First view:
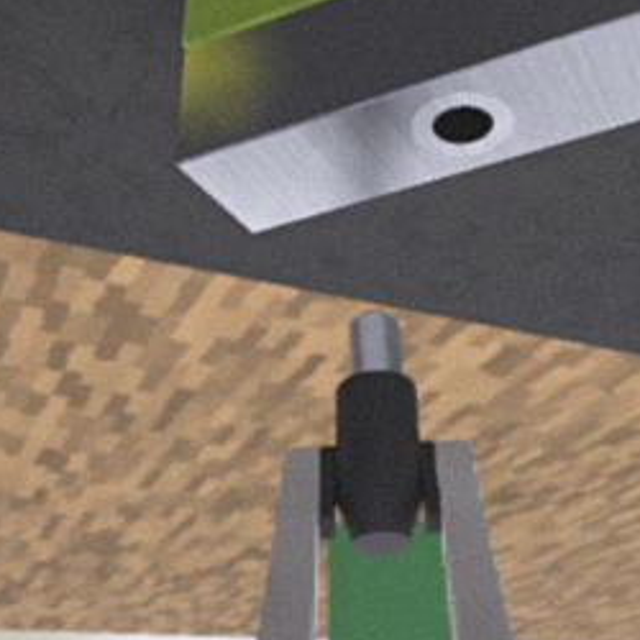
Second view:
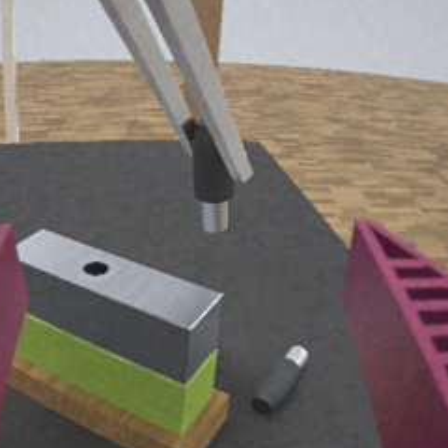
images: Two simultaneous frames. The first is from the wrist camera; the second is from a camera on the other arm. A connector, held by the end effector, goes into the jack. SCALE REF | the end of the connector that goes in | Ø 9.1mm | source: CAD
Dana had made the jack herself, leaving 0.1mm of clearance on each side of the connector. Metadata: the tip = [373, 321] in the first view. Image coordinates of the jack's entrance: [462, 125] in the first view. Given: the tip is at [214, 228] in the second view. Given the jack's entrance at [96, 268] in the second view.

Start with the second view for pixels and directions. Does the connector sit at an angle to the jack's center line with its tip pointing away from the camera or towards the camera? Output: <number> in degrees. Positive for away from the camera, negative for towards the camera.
4
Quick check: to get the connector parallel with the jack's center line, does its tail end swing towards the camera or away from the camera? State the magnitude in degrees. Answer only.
4° away
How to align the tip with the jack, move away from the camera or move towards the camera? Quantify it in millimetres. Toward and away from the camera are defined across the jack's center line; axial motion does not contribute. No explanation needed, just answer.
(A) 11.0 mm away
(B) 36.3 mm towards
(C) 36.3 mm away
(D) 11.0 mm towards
D
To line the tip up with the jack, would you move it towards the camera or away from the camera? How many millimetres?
11.0 mm towards
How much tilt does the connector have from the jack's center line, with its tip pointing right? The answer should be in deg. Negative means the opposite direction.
6
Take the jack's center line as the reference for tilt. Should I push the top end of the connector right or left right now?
Right
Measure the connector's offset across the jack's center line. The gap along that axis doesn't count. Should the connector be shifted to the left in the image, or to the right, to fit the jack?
It should be shifted to the left.
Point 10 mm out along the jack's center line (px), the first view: [468, 180]
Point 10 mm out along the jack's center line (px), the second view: [95, 243]
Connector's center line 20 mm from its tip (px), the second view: [213, 178]
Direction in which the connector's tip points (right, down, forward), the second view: [0.04, 0.82, 0.58]
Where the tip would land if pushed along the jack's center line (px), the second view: [211, 257]
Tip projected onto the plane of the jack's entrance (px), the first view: [371, 263]
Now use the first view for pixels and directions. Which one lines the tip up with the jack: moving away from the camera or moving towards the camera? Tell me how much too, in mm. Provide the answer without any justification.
38.7 mm towards
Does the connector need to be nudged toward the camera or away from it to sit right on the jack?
Toward it
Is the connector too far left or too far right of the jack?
left
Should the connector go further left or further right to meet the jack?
right
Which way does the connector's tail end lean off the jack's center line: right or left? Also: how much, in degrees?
1° right
